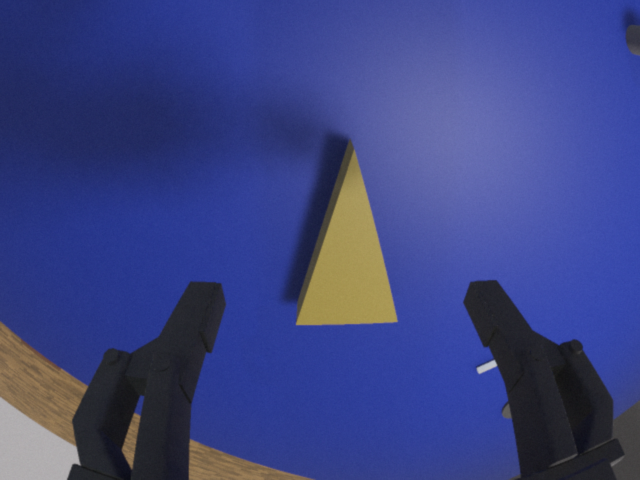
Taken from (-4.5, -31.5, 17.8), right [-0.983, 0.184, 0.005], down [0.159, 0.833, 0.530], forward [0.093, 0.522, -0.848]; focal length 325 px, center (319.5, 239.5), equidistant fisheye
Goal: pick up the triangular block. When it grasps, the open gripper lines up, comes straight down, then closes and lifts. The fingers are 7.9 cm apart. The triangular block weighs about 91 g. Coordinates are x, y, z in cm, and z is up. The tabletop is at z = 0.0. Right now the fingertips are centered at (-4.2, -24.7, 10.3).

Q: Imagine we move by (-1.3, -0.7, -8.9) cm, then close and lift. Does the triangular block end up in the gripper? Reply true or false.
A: true

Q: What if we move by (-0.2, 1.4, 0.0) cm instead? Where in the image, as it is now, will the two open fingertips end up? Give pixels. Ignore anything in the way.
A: (242, 323) and (465, 319)

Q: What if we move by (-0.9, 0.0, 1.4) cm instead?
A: (243, 322) and (507, 315)
